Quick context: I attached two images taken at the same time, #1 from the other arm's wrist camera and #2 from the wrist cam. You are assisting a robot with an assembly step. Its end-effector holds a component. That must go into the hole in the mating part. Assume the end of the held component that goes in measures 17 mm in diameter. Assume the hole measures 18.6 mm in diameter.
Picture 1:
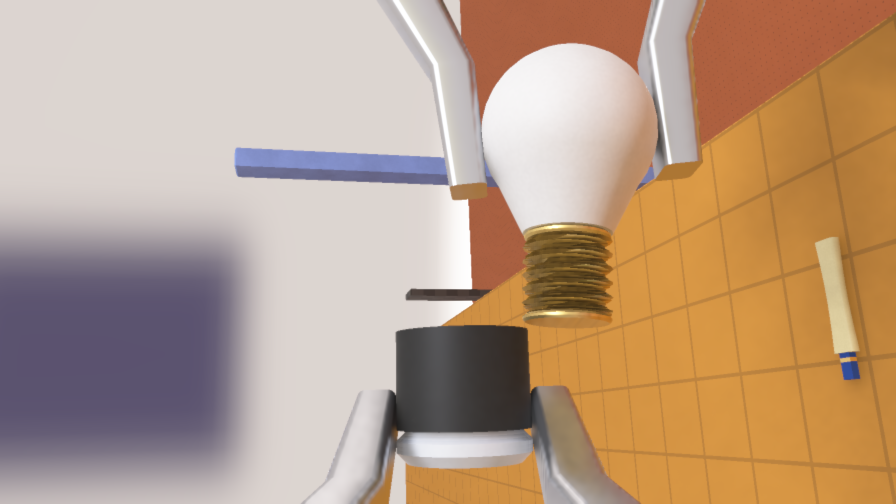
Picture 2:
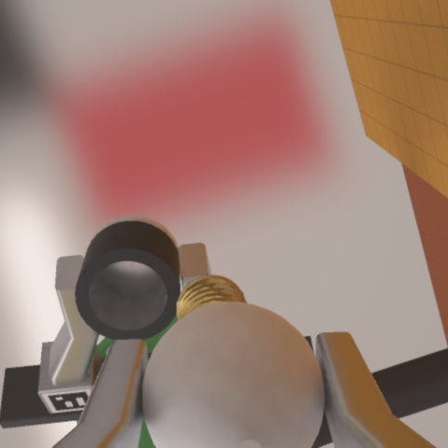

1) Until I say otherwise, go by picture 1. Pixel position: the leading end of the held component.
(567, 323)
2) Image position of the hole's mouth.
(461, 331)
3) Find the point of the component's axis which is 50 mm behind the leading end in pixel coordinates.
(567, 75)
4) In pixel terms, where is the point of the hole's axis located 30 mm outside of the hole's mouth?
(457, 180)
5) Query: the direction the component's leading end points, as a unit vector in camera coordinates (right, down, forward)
[-0.04, 0.97, -0.23]
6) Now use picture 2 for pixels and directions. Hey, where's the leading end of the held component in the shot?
(210, 304)
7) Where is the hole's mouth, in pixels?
(128, 296)
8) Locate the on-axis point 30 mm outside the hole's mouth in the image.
(117, 367)
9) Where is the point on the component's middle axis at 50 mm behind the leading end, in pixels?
(243, 435)
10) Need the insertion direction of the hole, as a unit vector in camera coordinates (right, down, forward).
[-0.06, -0.34, 0.94]
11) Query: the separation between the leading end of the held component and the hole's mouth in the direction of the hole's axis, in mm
0.7 mm
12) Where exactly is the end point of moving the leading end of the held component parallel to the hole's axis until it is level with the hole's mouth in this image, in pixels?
(210, 303)
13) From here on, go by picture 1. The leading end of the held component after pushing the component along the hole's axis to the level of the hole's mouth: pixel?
(567, 326)
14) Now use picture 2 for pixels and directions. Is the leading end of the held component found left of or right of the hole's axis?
Right
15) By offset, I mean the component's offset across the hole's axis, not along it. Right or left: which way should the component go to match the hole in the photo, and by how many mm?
Left, 19.9 mm
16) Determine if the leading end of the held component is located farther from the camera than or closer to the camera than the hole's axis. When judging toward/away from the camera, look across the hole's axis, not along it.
Farther
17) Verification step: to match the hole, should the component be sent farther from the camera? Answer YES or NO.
NO
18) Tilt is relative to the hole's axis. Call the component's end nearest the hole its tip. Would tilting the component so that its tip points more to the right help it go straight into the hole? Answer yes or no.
yes
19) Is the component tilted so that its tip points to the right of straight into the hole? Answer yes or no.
no
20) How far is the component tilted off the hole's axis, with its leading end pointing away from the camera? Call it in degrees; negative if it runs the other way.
2.4
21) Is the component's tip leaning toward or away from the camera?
It's leaning away from the camera.
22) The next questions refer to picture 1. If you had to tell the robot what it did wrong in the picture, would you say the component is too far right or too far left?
I'd say it's too far right.
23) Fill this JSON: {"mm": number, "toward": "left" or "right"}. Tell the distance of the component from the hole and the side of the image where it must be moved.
{"mm": 19.8, "toward": "left"}
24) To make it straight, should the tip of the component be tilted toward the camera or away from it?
The tip should be tilted 2.2° away from the camera.
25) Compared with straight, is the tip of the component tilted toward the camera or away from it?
The tip is tilted 2.2° toward the camera.
